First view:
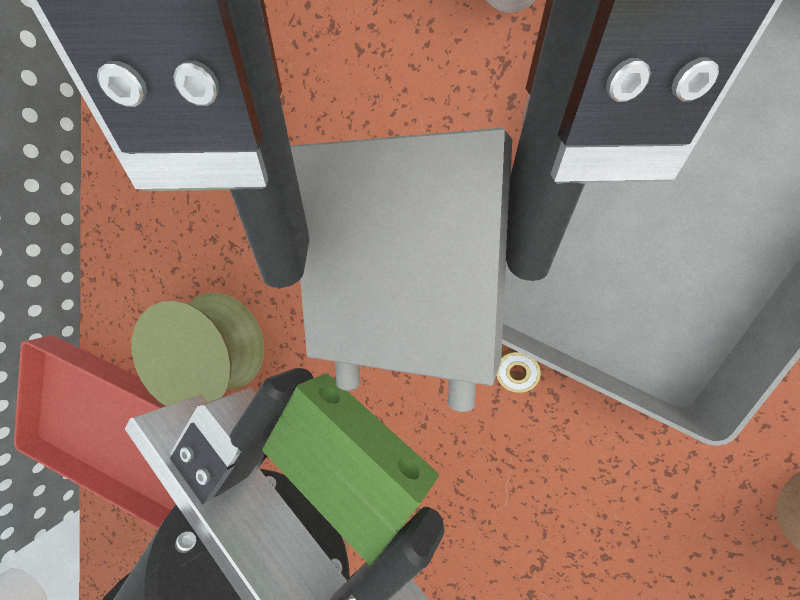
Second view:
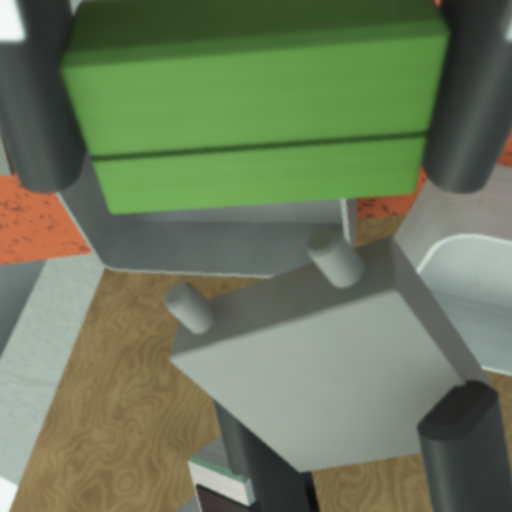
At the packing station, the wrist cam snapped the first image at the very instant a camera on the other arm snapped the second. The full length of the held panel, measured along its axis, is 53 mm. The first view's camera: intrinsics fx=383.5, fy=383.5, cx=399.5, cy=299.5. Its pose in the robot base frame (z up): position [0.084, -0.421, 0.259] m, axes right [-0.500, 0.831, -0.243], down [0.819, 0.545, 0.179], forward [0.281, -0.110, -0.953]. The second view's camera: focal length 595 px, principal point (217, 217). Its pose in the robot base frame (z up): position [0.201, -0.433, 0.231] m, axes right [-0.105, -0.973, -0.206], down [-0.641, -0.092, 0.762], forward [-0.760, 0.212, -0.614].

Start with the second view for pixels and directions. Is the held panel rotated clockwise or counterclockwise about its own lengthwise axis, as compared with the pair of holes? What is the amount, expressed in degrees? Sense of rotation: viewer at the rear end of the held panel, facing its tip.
6° counterclockwise

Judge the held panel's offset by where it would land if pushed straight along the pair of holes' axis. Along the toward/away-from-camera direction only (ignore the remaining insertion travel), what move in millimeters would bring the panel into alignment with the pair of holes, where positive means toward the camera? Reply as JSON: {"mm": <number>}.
{"mm": -4.5}

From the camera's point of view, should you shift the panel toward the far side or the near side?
The far side

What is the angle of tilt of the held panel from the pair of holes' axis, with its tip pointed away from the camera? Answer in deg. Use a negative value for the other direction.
11

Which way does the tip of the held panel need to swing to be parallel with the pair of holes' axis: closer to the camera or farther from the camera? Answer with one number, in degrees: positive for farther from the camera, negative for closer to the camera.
-11

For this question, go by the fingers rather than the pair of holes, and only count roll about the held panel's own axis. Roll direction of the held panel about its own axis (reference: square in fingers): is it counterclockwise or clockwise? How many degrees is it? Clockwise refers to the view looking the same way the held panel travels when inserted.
24° clockwise

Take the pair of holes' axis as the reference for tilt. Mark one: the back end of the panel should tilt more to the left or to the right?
left
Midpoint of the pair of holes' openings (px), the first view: (367, 430)
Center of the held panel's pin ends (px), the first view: (401, 395)
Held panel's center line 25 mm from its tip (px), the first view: (399, 287)
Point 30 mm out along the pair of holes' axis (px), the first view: (429, 336)
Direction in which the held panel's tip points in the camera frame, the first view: [0.02, 0.97, 0.25]
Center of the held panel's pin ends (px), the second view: (243, 267)
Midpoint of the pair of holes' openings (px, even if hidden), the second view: (257, 168)
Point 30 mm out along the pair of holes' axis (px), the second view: (265, 292)
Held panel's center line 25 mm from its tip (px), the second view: (322, 354)
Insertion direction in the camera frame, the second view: [-0.10, -0.66, -0.74]
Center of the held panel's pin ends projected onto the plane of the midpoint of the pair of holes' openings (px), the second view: (235, 194)
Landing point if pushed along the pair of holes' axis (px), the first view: (367, 446)
